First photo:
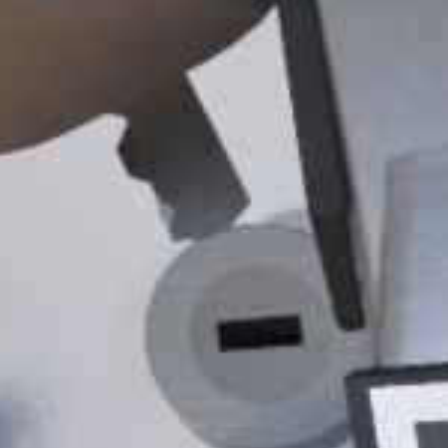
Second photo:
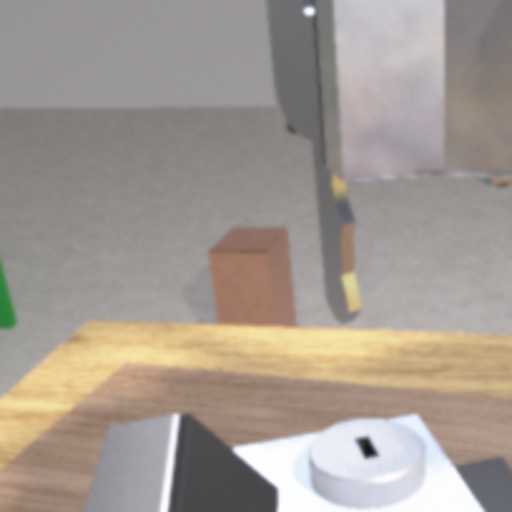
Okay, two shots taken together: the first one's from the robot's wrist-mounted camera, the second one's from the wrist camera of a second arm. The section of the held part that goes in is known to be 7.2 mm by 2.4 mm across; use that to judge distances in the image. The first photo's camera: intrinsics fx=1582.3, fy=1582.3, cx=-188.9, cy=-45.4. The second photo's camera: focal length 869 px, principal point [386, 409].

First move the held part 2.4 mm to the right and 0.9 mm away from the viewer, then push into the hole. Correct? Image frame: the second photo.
Not yet. Swing the held part's back end 2° away from the viewer, pivoting on its lower end. Roll it 20° clockwise, as seen from its back end. Then make that move, and slide it straight in.
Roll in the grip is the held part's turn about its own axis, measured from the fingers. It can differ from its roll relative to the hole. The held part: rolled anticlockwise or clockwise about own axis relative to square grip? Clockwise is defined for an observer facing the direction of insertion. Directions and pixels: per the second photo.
Anticlockwise
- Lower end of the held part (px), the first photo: [210, 221]
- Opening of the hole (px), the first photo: [259, 333]
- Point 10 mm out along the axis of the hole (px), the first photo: [245, 305]
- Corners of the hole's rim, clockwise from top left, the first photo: [215, 321], [299, 313], [304, 345], [219, 352]
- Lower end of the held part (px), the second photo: [345, 320]
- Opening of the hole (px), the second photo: [366, 447]
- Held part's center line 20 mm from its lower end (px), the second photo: [336, 205]
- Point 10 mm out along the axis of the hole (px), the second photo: [363, 400]
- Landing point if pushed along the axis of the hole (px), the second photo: [353, 450]
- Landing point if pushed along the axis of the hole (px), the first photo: [252, 306]
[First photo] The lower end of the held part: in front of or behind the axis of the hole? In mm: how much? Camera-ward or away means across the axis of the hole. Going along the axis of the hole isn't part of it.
Behind, 2.5 mm
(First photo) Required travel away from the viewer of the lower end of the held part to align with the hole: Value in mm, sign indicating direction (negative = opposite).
-2.5
